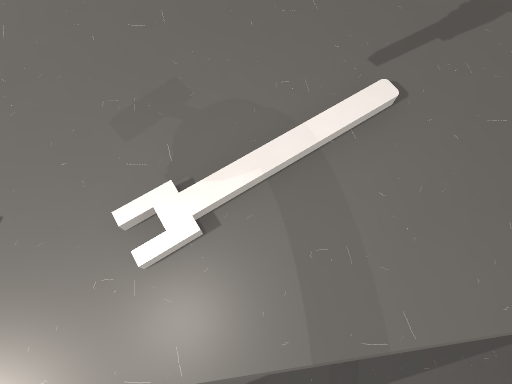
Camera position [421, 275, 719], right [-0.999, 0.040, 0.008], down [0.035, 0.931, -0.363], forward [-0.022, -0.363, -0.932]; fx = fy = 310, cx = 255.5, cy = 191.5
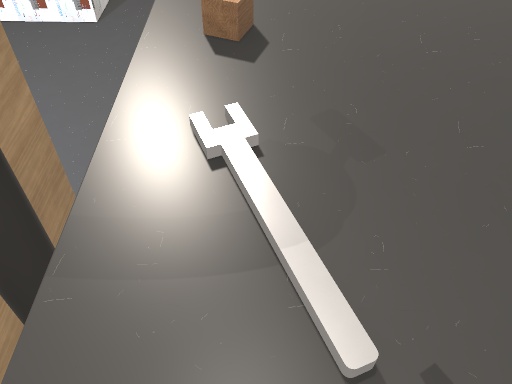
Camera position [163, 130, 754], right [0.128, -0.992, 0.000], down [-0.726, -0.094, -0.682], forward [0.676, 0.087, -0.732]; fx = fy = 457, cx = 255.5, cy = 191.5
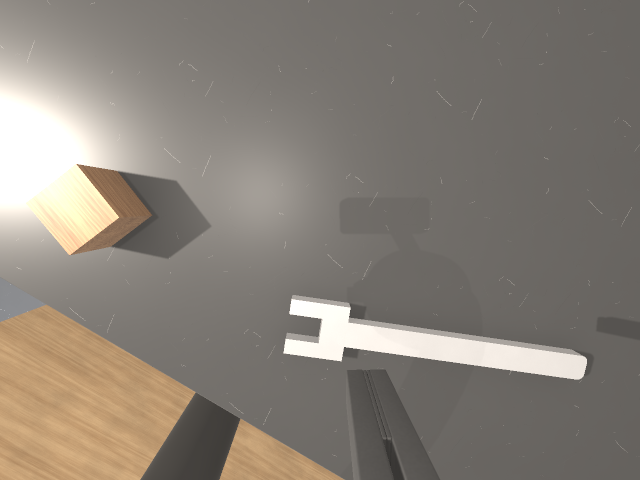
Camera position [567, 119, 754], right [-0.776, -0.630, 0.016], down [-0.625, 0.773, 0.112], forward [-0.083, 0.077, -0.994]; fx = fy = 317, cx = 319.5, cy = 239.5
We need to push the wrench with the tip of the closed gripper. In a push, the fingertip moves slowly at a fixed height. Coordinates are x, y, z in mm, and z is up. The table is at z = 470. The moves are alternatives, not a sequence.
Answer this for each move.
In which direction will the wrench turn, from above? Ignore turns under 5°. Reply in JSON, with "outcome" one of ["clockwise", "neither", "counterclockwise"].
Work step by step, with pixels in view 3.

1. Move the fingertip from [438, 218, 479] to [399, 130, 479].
Center of mass: [422, 342]
Path: [355, 377] to [451, 331]
Looking along the push, its line passes 1 mm right of the center of mass.
That leaves almost no lever to turn it.
Answer: {"outcome": "neither"}

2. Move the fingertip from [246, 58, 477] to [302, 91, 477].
Center of mass: [422, 342]
Path: [621, 370] to [554, 361]
The line of the push goes through the center of mass.
That leaves almost no lever to turn it.
Answer: {"outcome": "neither"}
